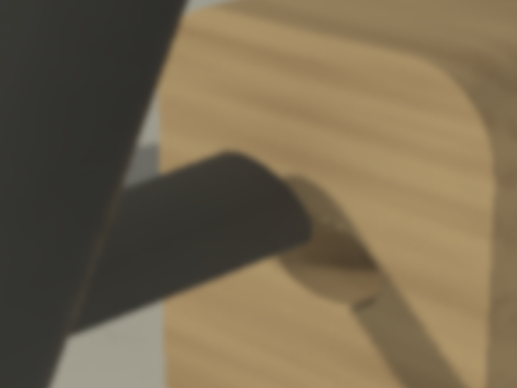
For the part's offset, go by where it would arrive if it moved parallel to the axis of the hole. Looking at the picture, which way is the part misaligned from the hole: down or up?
Up
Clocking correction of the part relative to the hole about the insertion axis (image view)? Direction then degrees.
CCW 26 deg
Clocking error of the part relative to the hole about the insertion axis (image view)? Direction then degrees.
CW 26 deg
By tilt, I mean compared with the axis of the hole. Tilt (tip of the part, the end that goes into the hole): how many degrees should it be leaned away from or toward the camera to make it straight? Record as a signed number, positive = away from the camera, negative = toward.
-6°
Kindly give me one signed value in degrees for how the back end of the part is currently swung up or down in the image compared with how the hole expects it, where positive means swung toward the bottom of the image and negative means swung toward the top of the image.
+3°
